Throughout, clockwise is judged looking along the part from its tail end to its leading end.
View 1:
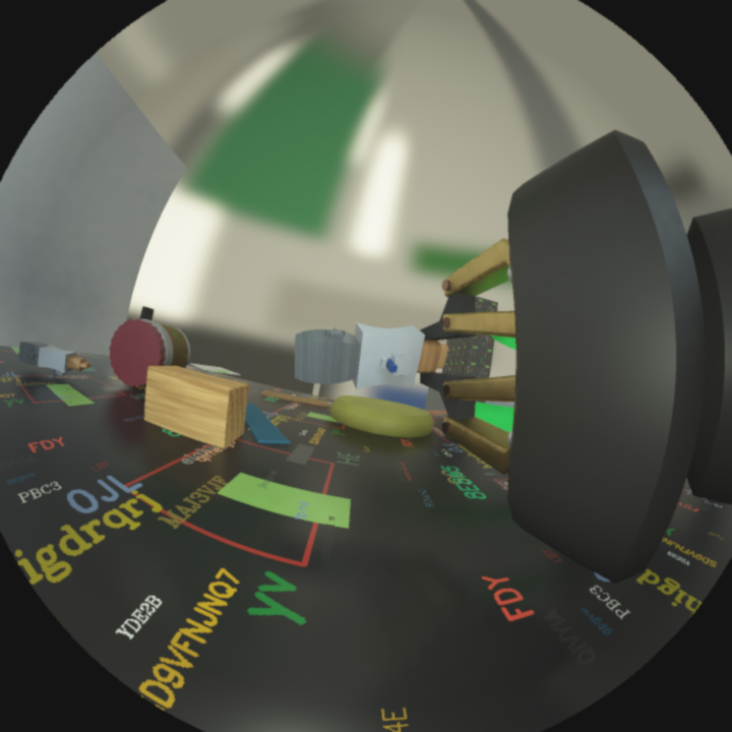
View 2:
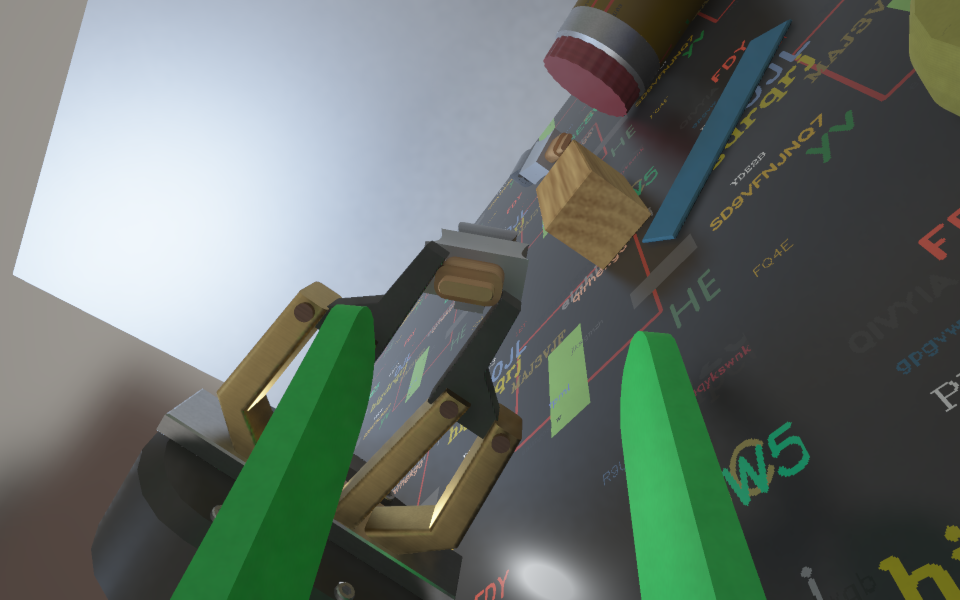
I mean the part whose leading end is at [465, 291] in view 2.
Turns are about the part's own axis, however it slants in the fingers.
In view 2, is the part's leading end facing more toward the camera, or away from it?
Toward
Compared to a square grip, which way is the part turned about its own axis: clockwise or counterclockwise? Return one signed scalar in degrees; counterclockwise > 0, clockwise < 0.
-24.8
